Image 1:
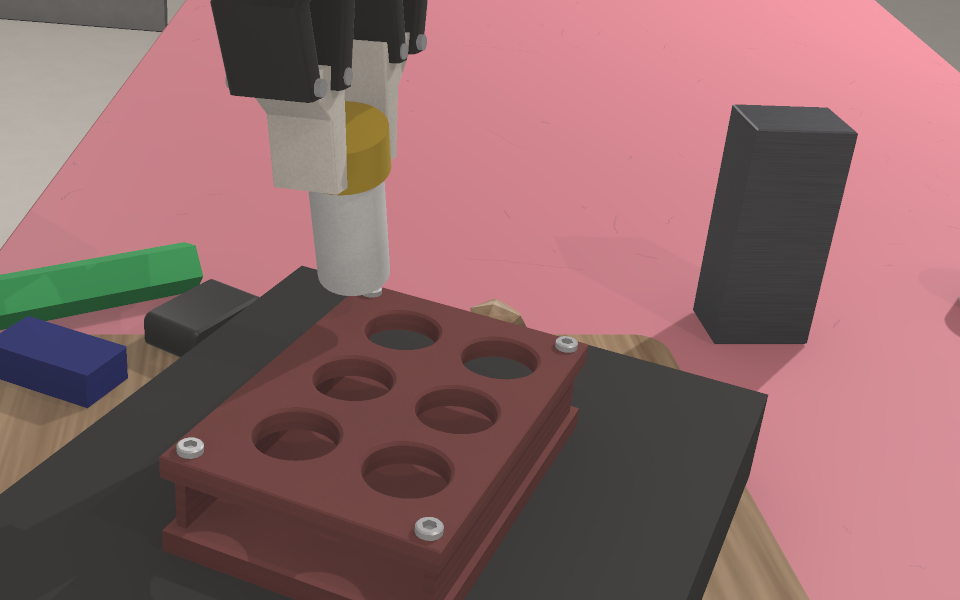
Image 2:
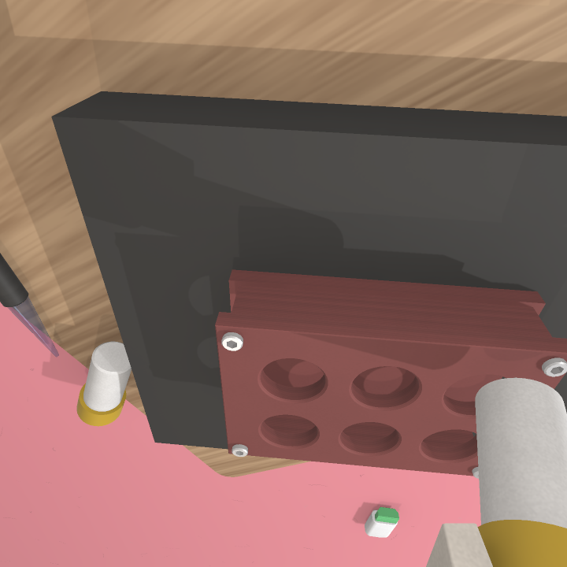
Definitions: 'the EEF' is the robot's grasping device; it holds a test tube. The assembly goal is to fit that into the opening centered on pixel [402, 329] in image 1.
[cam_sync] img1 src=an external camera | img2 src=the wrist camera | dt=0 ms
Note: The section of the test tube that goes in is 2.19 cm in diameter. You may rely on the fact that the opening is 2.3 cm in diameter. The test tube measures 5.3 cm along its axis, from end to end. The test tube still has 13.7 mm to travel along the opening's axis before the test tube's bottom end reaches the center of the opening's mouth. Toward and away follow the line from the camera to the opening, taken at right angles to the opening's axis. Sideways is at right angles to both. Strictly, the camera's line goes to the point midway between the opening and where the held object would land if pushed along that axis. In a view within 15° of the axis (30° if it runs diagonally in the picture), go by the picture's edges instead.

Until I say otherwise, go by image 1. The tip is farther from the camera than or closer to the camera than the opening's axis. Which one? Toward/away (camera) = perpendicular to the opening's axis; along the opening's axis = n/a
Farther
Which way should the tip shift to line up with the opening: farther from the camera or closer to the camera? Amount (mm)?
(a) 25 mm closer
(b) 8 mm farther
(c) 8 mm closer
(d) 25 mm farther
c
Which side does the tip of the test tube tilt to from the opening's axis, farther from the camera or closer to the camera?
Farther
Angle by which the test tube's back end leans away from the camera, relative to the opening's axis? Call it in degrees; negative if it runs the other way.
-13
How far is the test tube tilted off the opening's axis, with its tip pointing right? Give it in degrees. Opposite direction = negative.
5
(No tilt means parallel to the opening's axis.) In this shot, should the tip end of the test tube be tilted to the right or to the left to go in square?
It should be tilted to the left.
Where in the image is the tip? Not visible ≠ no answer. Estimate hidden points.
(354, 274)
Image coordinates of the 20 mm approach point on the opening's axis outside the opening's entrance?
(406, 270)
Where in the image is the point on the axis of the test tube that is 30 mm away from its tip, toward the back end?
(347, 195)
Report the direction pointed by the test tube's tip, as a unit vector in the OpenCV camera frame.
[0.00, 0.75, 0.66]
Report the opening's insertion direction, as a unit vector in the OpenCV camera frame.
[-0.09, 0.88, 0.47]
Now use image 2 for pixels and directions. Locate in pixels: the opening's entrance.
(479, 397)
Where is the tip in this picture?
(517, 401)
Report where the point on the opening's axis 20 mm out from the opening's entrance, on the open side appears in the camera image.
(500, 453)
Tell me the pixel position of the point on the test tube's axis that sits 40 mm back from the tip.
(540, 554)
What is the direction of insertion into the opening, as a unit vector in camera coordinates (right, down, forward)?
[0.08, -0.61, 0.79]
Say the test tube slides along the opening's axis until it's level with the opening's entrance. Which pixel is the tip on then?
(500, 364)
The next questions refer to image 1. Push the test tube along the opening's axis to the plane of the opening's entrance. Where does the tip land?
(352, 314)
